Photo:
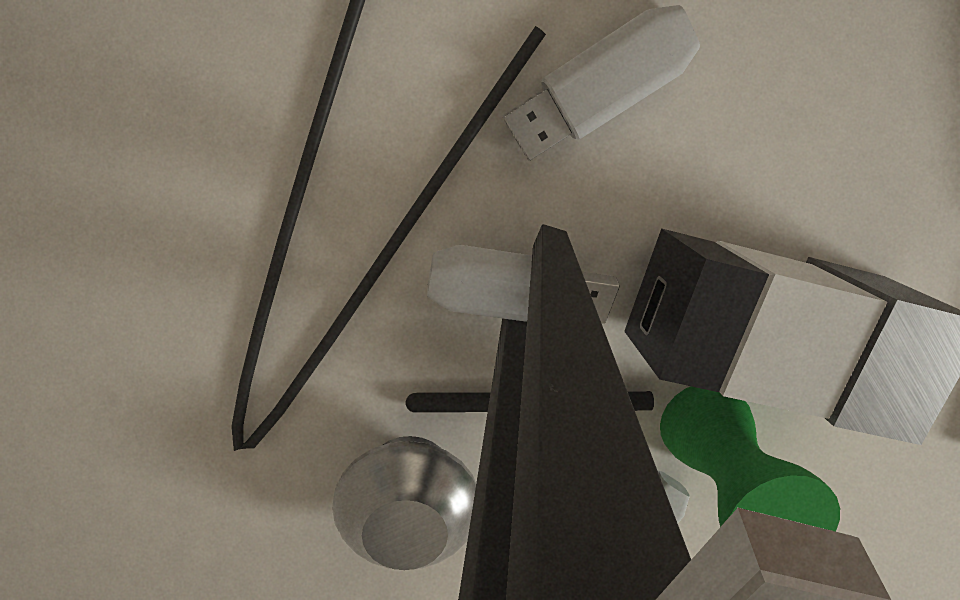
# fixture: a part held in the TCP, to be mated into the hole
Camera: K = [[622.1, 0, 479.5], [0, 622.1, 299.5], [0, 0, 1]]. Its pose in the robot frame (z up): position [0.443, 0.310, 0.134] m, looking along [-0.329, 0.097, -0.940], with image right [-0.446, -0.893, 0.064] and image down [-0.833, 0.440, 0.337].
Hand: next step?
Swing the part's tail end 5° up in the image, pivoting on its leading end. Turn it 16° counterclockwise, as seen from its tail end. Shift the part 1.1 mm up in the image and 5.3 mm closer to the camera. Then guide it straight in.
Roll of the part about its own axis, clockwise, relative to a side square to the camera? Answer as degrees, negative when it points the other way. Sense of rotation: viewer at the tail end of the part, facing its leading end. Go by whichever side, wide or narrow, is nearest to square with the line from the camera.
33
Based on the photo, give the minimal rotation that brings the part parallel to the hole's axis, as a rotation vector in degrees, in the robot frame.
[-1, 1, -5]
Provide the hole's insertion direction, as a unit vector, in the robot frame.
[-0.66, -0.75, 0.00]
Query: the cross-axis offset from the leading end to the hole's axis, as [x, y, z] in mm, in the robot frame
[1.9, -1.6, 4.8]
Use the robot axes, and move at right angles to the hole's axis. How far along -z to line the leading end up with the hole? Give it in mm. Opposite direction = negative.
-4.8
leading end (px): [610, 300]
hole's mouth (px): [652, 305]
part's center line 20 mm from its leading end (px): [534, 289]
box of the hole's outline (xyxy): [641, 278, 665, 333]
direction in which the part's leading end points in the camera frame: [0.98, 0.14, 0.14]
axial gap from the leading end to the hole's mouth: 8.9 mm
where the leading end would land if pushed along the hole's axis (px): [643, 308]
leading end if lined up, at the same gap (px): [619, 297]
